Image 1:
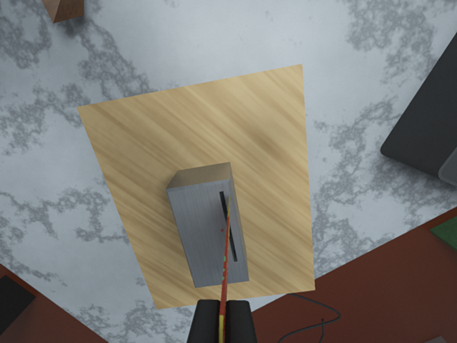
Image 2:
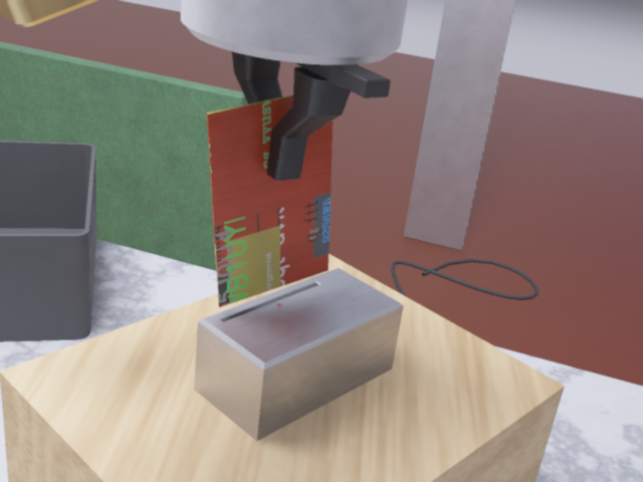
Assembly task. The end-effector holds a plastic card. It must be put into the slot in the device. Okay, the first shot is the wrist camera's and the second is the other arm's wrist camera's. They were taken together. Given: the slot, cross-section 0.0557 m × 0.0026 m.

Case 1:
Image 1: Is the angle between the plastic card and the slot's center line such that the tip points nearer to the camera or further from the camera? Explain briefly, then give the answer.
Tip at (228, 235)
50 mm back along its center line: (225, 295)
If it were straight, that would be at (227, 307)
The difference has a component of 11.1 px nearer to the camera
At about 1.73 px/mm, that's 11.1 / 1.73 = 6.4 mm
Its back end leans asin(6.4 / 50) = 7° that way, so its tip points further from the camera
Final answer: Further

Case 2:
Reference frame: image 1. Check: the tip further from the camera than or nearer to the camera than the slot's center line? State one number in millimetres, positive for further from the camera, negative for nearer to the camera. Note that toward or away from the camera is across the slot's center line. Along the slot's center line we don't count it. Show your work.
Image 1: tip at (228, 235), slot at (228, 229)
Image 2: tip at (275, 288), slot at (272, 300)
Let g be the gap along the axis, d the offset away from image 1's camera, and s the offset to the right in image 1
s ≈ -0.2 mm
In image 1 it looks 4.1 mm out along the axis: 0.57 g + 0.82 d = 4.1
In image 2 it looks 5.3 mm out along the axis: 0.86 g + 0.29 d + 0.42 s = 5.3
Solving: g = 6.0 mm, d = 0.8 mm
Final answer: +0.8

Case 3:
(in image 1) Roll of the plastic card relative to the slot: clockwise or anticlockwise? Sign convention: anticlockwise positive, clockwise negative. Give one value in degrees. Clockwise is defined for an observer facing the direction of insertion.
-12

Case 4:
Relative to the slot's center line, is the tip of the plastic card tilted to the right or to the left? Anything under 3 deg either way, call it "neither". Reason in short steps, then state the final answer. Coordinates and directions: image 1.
Tip at (228, 235)
50 mm back along its center line: (225, 295)
If it were straight, that would be at (227, 307)
The difference has a component of 2.7 px to the left
At about 2.36 px/mm, that's 2.7 / 2.36 = 1.1 mm
Its back end leans asin(1.1 / 50) = 1° that way, so its tip points to the right
Final answer: neither

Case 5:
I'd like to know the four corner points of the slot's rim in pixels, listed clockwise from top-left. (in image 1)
(219, 192), (223, 191), (237, 261), (233, 262)

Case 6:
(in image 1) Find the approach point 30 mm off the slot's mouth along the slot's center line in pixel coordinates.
(228, 262)

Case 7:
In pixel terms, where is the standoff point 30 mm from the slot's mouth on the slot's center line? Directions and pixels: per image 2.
(278, 238)

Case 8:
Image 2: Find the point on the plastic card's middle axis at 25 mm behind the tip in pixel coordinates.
(274, 238)

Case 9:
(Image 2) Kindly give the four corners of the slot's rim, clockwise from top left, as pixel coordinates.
(219, 318), (316, 281), (319, 284), (223, 321)

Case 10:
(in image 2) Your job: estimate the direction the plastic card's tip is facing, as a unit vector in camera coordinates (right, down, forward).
[-0.02, 0.85, 0.52]

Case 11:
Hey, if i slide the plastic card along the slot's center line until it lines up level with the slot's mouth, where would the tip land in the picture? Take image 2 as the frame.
(274, 300)

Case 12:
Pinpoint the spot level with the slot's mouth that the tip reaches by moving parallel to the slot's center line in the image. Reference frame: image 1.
(228, 230)

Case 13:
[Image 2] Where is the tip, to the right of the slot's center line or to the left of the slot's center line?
Right

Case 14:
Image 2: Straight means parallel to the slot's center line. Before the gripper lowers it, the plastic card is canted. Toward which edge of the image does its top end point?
Left

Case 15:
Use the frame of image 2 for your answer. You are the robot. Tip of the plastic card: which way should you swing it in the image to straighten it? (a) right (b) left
b
